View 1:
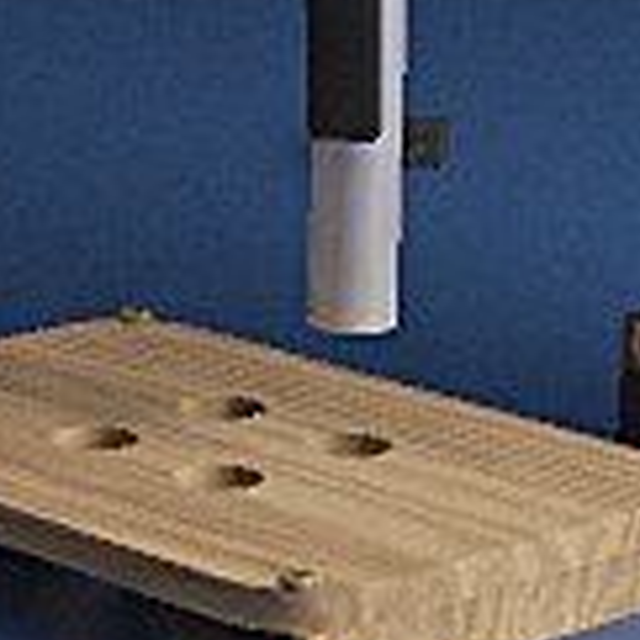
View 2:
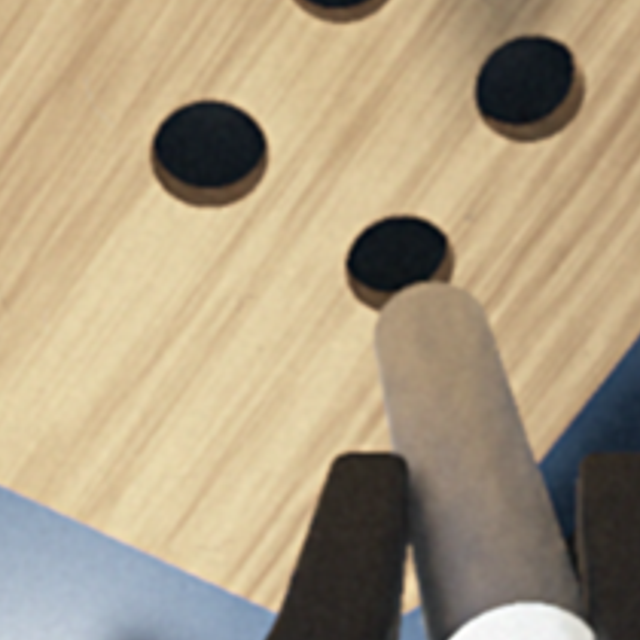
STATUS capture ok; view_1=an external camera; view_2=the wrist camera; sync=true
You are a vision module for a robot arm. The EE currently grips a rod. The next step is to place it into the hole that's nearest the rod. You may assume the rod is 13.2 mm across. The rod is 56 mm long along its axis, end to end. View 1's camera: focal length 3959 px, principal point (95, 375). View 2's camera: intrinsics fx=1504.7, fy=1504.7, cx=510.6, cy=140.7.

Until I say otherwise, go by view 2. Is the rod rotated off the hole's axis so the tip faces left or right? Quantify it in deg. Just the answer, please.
Right, 1 degree
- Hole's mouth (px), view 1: (347, 444)
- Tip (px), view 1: (351, 322)
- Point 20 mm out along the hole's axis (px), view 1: (351, 317)
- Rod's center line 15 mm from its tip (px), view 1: (354, 225)
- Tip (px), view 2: (431, 335)
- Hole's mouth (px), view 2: (400, 265)
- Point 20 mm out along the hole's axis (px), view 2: (421, 342)
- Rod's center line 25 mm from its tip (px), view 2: (463, 457)
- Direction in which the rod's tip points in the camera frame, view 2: [-0.17, -0.35, 0.92]
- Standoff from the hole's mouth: 19 mm
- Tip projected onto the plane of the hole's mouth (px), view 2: (410, 263)
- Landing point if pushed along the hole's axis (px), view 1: (347, 442)

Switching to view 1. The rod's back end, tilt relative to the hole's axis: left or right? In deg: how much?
0 degrees

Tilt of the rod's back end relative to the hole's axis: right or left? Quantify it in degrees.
0 degrees
